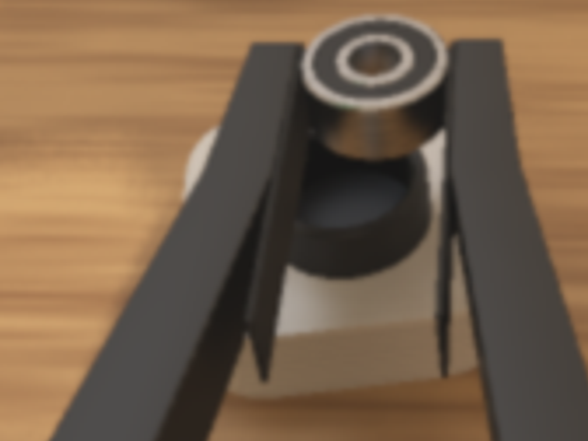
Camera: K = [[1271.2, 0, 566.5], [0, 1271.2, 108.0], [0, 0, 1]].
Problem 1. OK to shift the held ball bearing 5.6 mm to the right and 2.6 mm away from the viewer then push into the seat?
No. That move goes the wrong way. Shift the held ball bearing 5.6 mm to the left and 2.6 mm away from the viewer. Then push it straight in.

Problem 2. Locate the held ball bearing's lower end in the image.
[381, 109]

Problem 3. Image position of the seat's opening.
[343, 174]

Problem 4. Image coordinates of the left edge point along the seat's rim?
[274, 184]

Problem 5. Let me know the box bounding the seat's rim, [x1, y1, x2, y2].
[274, 128, 411, 224]

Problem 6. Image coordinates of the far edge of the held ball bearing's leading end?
[373, 64]

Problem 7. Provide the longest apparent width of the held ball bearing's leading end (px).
143 px

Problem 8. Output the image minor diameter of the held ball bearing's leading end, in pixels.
94 px

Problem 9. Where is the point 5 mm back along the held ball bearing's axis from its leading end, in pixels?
[377, 77]

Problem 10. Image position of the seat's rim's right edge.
[410, 164]

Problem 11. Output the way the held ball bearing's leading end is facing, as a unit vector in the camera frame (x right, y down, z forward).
[-0.01, 0.74, 0.67]

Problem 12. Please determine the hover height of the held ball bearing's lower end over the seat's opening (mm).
12.3 mm

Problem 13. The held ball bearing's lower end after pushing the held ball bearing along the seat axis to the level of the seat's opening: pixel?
[390, 182]

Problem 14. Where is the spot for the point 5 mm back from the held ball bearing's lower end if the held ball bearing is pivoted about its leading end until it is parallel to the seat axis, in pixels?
[377, 77]
